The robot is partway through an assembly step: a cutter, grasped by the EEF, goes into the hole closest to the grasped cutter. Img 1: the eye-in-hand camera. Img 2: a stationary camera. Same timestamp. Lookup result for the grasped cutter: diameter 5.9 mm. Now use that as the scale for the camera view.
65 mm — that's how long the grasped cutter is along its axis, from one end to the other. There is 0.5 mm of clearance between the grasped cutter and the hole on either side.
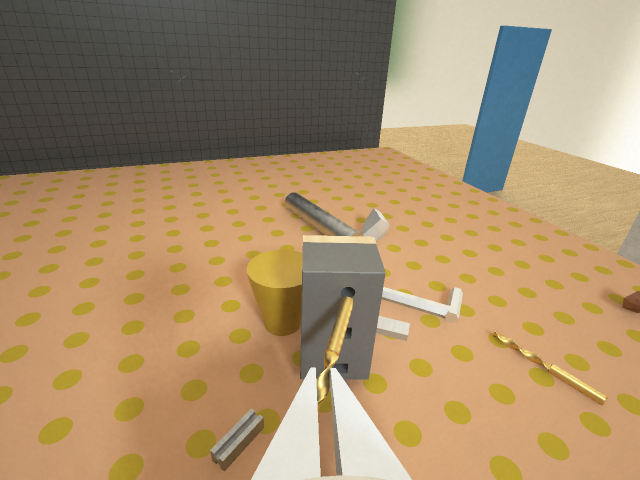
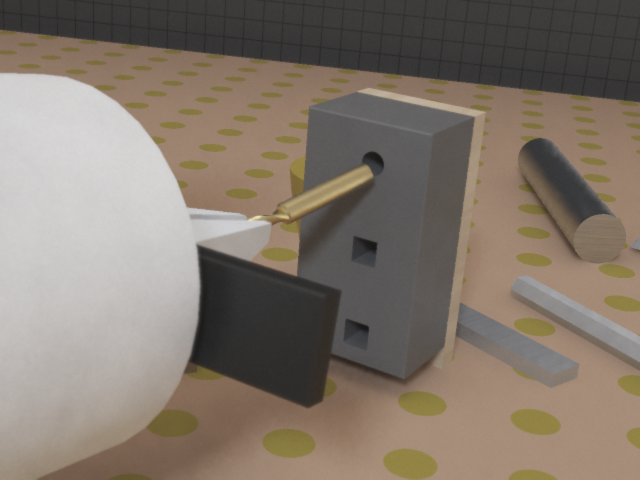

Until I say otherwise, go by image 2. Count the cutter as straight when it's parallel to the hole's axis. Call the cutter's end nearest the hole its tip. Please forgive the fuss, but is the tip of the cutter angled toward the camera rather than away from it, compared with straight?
Yes
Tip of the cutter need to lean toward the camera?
No
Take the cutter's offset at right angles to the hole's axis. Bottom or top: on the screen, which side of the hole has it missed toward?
bottom
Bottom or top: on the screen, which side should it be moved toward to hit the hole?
top
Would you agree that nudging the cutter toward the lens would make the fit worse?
No
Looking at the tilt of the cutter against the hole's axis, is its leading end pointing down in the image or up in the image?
up
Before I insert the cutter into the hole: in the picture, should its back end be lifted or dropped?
Lifted
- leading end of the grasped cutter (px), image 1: [348, 299]
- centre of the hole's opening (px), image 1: [348, 292]
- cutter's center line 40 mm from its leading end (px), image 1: [324, 379]
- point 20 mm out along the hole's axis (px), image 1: [352, 321]
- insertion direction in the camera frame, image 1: [-0.03, -0.49, 0.87]
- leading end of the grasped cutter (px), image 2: [367, 172]
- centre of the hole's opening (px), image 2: [372, 163]
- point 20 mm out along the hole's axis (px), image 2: [334, 180]
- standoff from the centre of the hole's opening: 3 mm
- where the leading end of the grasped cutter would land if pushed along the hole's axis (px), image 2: [372, 170]
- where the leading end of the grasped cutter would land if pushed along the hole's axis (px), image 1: [347, 295]
